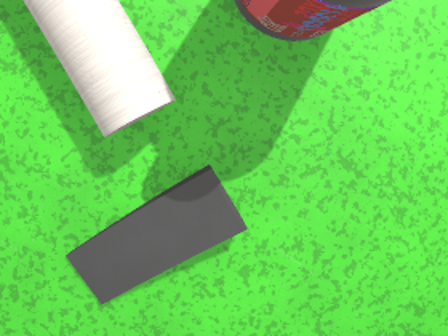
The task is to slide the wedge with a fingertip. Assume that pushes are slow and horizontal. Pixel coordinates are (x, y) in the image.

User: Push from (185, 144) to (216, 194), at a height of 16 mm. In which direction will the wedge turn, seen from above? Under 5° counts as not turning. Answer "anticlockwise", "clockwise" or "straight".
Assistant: clockwise
